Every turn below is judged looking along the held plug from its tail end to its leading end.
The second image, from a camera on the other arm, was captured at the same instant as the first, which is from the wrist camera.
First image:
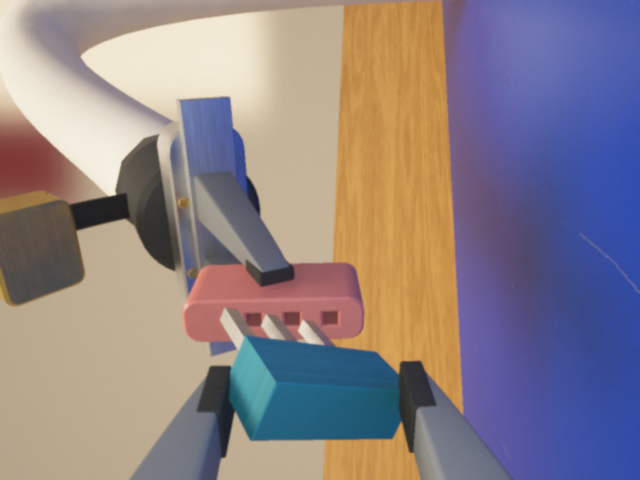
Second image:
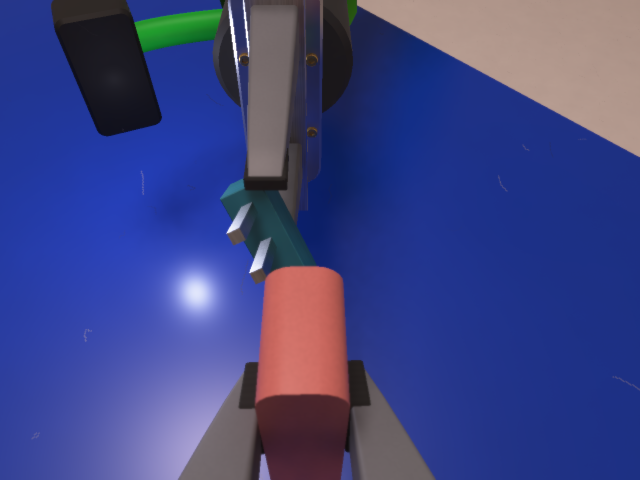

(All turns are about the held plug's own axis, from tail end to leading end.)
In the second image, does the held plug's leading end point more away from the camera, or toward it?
Toward
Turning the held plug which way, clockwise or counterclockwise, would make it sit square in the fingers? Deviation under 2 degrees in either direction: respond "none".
Counterclockwise
